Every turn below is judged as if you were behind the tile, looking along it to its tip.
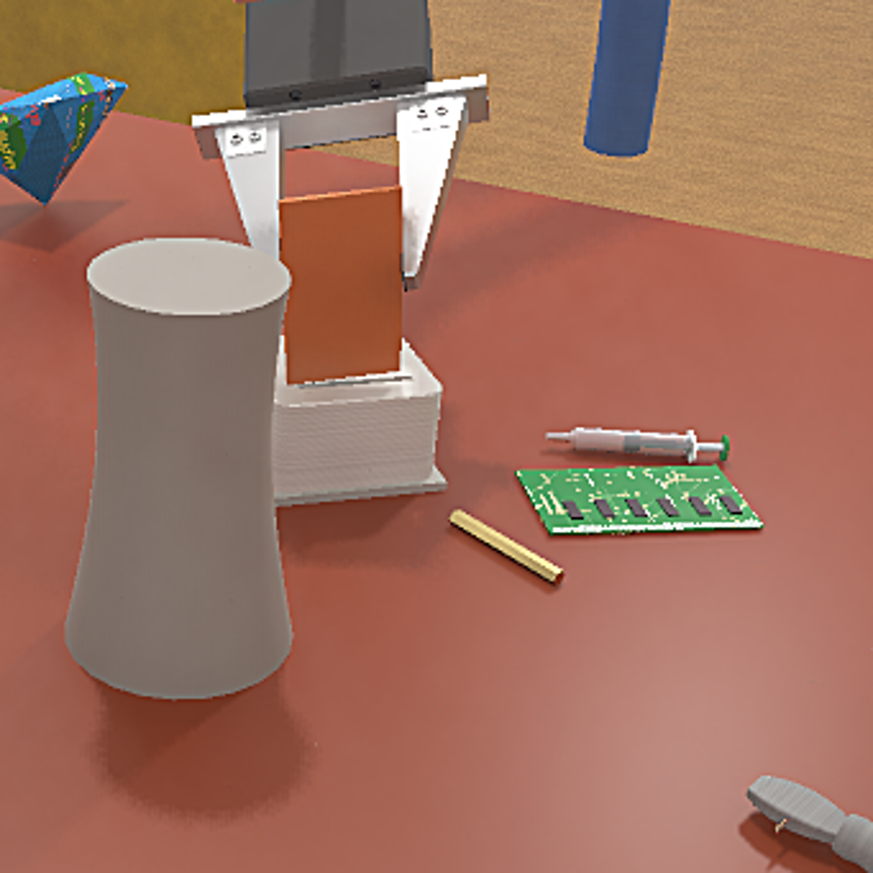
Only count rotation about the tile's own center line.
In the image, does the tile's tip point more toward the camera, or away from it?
away
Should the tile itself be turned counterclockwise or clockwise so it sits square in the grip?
clockwise
